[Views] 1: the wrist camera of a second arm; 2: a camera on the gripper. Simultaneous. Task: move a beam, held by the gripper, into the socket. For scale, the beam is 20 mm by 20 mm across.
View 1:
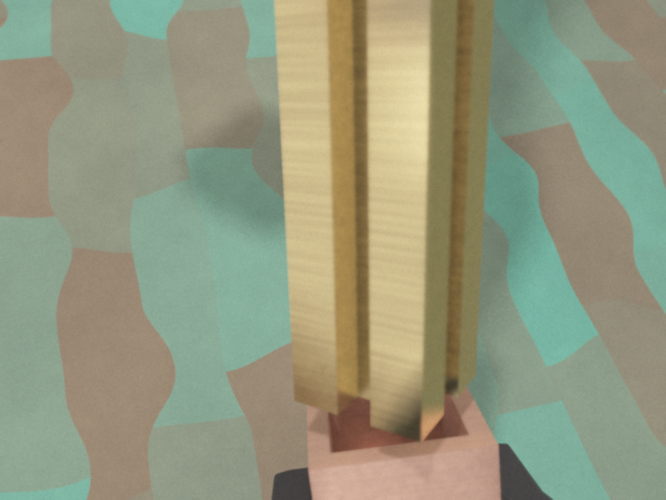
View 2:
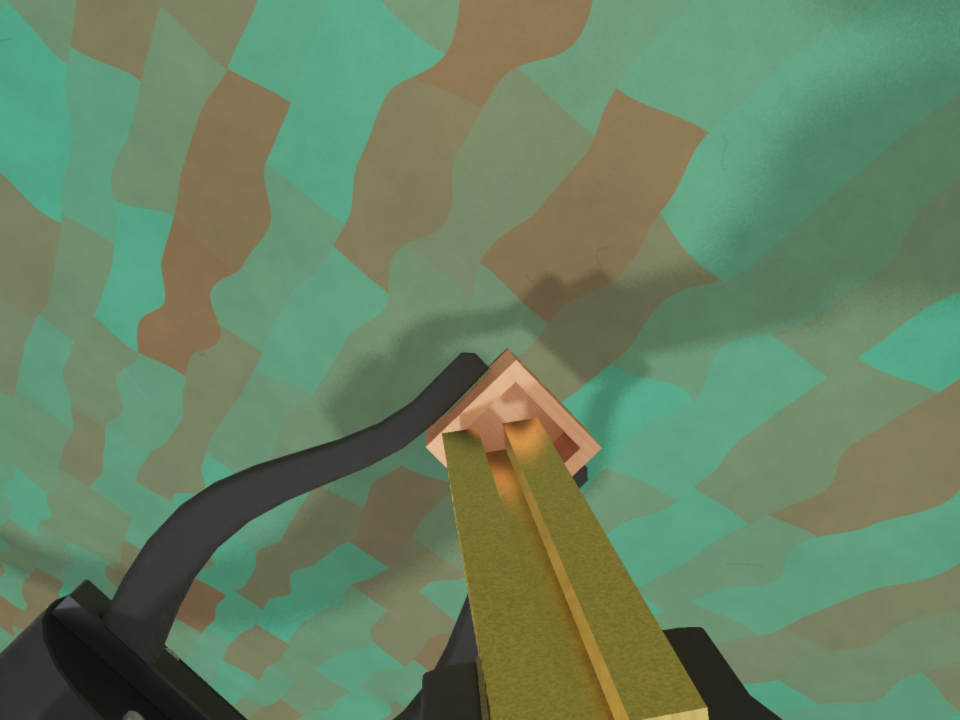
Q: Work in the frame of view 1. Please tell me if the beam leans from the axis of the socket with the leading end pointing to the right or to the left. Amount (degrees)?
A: Left, 5 deg

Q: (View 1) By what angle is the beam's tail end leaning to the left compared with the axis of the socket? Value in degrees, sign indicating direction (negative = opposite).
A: -5

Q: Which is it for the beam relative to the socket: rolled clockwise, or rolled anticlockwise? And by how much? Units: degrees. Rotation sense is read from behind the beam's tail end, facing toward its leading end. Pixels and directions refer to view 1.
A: Clockwise, 36 deg

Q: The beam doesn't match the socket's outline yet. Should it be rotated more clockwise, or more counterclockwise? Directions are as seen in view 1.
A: It should be rotated more counterclockwise.

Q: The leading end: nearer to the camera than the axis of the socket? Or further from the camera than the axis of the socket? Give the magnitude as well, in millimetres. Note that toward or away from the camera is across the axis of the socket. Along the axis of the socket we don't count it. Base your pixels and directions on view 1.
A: Nearer, 5 mm

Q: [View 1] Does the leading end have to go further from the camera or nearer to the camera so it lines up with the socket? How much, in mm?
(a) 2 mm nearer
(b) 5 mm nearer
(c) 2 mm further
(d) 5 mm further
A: d

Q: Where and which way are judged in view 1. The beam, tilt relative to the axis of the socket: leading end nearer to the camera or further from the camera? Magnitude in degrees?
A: Further, 1 deg
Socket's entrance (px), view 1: [389, 407]
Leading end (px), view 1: [387, 387]
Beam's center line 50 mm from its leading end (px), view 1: [388, 32]
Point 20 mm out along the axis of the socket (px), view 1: [378, 291]
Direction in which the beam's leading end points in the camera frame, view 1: [0.03, 0.95, 0.30]
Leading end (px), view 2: [496, 471]
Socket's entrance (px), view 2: [514, 447]
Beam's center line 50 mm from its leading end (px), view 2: [532, 577]
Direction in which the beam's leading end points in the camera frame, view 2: [-0.09, -0.20, 0.97]
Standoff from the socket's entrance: 7 mm
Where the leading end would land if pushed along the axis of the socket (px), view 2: [494, 463]
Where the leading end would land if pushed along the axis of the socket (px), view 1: [391, 426]

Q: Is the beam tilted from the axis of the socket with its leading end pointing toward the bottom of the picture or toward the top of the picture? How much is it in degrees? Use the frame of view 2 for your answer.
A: Up, 4 deg

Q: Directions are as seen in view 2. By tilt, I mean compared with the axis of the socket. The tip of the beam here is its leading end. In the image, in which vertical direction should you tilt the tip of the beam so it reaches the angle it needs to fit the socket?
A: Down
